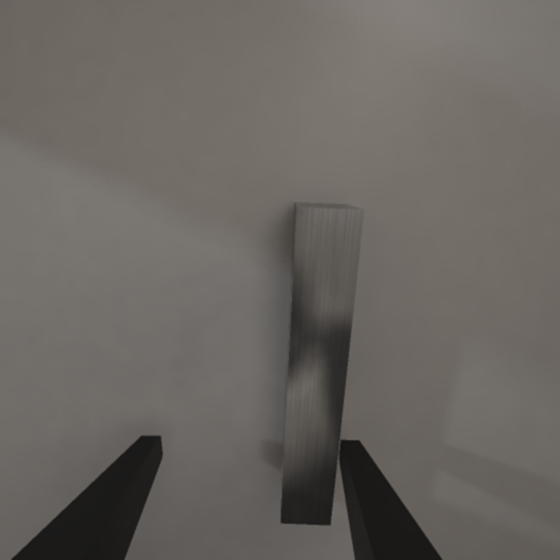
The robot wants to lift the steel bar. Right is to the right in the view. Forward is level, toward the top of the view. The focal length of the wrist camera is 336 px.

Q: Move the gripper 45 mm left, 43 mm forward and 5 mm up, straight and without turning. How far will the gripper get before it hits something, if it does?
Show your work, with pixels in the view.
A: Path of the gripper's tip: (250, 447) to (126, 360)
Height above the table: 24 mm to 29 mm
After 3 mm, a finger hits the steel bar at (338, 440).
Answer: About 3 mm

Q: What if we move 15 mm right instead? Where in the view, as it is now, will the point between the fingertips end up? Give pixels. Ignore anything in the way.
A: (286, 447)

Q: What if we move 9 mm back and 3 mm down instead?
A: (252, 458)
